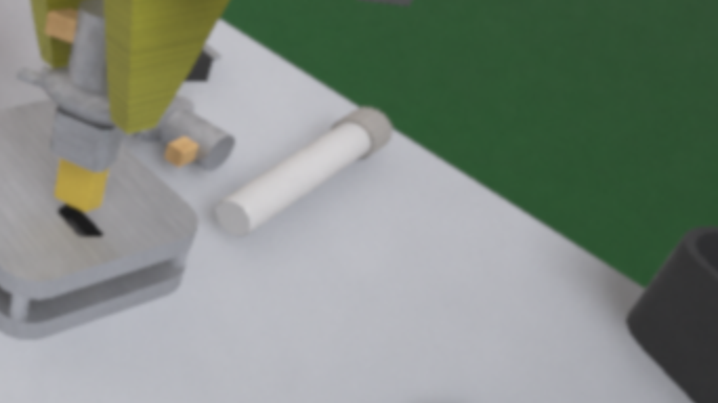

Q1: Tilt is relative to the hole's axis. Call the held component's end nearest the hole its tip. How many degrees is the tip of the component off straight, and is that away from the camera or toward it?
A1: 4°, toward the camera
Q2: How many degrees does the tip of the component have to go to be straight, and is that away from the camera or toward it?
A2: 4°, away from the camera
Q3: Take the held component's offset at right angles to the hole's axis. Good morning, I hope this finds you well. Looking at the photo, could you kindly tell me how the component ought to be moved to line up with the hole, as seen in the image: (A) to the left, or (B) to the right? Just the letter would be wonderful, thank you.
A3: B
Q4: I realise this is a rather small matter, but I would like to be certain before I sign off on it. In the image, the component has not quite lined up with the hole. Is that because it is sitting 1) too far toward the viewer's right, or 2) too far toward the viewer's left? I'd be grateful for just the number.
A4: 2
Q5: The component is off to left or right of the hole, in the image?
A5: Left
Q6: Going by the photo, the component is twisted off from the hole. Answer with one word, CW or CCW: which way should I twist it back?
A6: CW
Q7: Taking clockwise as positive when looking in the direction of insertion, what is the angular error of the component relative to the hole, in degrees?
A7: -26°
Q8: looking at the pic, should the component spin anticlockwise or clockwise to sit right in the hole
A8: clockwise
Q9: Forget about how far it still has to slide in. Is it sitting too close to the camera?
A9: No
